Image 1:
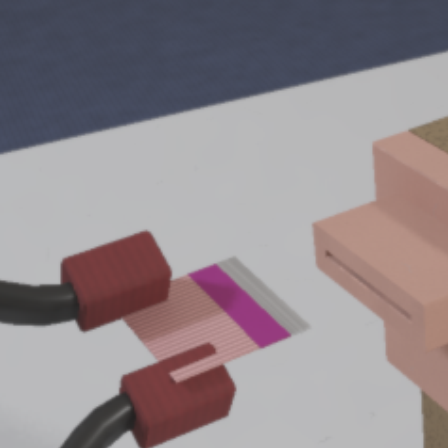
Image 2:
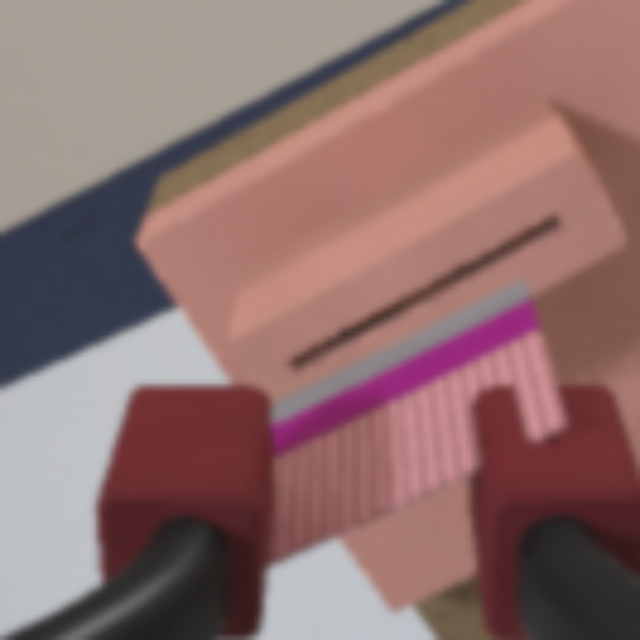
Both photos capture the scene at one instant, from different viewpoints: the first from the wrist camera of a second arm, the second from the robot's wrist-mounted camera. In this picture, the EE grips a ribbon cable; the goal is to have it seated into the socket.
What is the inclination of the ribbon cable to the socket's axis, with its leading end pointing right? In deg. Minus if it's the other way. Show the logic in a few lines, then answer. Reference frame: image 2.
Leading end at [374, 358]
20 mm back along its center line: [378, 475]
If it were straight, that would be at [376, 473]
The difference has a component of 2.1 px right
At about 14.17 px/mm, that's 2.1 / 14.17 = 0.1 mm
Its tail end leans asin(0.1 / 20) = 0° that way
Answer: 0
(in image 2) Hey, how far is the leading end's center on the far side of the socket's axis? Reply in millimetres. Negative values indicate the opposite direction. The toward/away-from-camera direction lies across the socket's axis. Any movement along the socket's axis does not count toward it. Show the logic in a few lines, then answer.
Image 2: leading end at [374, 358], socket at [425, 296]
Image 1: leading end at [271, 290], socket at [366, 284]
Let g be the gap along the axis, d the offset away from image 2's camera, and s the offset to the right in image 2
s ≈ -4.7 mm
In image 2 it looks 4.7 mm out along the axis: 0.38 g + 0.92 d + 0.04 s = 4.7
In image 1 it looks 16.2 mm out along the axis: 0.9 g + 0.38 d - 0.2 s = 16.2
Solving: g = 17.8 mm, d = -2.0 mm
Answer: -2.0
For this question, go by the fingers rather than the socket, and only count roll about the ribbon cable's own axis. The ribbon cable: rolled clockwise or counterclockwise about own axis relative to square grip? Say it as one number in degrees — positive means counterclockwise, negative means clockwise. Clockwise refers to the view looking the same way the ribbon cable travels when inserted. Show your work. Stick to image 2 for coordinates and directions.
Across its leading end, its midline runs from [233, 426] to [519, 284]
Square in the fingers, that would run from [211, 357] to [536, 355]
So it's rolled about 29° counterclockwise
Answer: +29
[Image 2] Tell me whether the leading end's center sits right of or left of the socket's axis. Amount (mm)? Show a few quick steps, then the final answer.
Leading end at [374, 358], socket at [425, 296]
Gap along the axis ≈ 17.9 mm
Pushed straight in, it lands at [372, 278]
Its miss has a component of 51.0 px left
Scale that way ≈ 10.77 px/mm
Offset = 51.0 / 10.77 = 4.7 mm
Answer: 4.7 mm left
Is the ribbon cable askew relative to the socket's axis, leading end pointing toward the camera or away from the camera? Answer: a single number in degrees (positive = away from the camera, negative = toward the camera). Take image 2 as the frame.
0
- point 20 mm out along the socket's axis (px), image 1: [271, 321]
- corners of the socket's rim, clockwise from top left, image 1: [325, 250], [410, 315], [410, 322], [326, 256]
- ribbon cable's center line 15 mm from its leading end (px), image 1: [196, 319]
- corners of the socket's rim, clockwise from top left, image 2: [288, 361], [556, 215], [564, 227], [296, 373]
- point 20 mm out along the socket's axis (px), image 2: [434, 388]
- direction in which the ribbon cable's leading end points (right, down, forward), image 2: [-0.01, -0.18, 0.98]
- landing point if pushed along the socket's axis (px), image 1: [355, 258]
